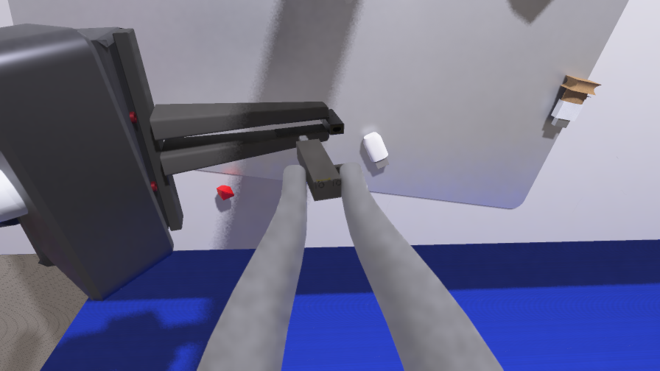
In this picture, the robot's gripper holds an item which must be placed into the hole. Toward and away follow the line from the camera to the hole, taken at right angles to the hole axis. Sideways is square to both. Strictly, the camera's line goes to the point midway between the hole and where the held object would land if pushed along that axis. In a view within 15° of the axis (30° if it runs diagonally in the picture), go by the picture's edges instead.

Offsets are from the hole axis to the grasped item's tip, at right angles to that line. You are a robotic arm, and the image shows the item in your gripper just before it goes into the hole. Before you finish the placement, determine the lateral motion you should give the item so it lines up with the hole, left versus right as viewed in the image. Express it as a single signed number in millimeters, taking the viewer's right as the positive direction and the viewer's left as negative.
+15.6 mm

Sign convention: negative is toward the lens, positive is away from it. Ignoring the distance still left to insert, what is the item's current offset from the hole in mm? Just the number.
-17.2

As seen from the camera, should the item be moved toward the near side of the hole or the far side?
far
